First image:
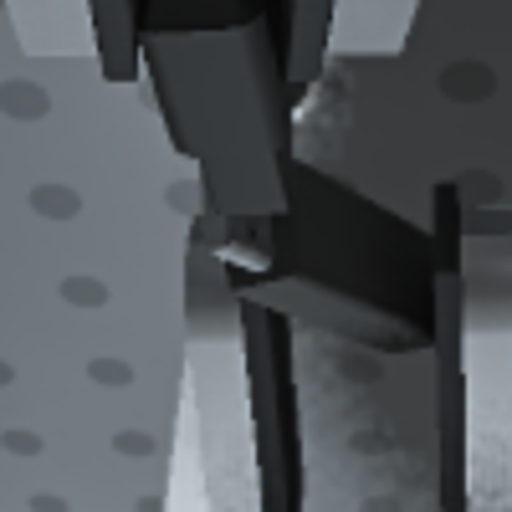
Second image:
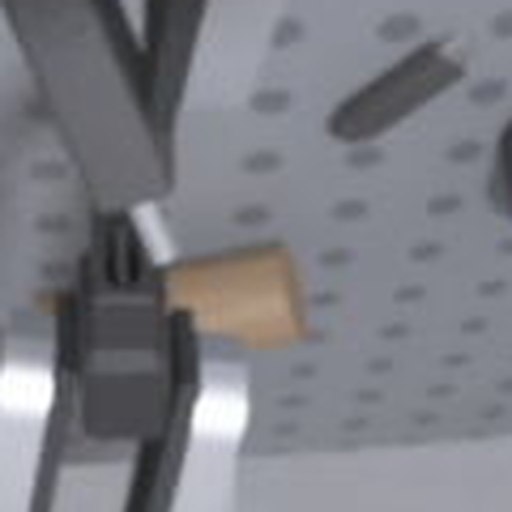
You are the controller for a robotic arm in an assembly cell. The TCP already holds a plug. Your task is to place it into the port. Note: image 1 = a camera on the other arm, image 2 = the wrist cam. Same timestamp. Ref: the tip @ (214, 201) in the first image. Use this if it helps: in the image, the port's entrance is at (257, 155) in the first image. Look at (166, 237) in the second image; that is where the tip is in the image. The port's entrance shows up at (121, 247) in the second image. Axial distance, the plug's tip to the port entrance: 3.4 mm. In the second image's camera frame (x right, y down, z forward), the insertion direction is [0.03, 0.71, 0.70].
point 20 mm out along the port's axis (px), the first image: (295, 296)
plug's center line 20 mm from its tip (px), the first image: (332, 257)
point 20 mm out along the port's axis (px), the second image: (119, 94)
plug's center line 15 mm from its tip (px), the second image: (103, 94)
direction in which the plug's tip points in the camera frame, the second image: [0.37, 0.84, 0.40]
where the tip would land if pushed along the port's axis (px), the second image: (165, 260)
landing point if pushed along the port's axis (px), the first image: (206, 175)
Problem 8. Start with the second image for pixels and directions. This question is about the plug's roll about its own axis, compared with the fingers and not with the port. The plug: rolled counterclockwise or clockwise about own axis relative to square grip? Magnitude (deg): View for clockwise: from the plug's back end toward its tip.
4 degrees clockwise
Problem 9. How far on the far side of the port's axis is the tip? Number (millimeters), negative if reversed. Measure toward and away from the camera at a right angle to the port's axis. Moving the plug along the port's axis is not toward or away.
-1
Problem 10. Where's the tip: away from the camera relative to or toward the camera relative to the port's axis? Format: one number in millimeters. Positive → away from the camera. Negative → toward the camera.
-1
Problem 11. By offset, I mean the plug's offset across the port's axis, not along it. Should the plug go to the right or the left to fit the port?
It should go to the left.
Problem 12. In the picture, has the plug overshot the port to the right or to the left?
It has overshot to the right.
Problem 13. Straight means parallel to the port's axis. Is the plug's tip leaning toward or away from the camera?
It's leaning toward the camera.
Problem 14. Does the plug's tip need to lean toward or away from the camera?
It needs to lean away from the camera.
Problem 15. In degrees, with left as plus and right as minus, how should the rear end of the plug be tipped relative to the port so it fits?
-20°
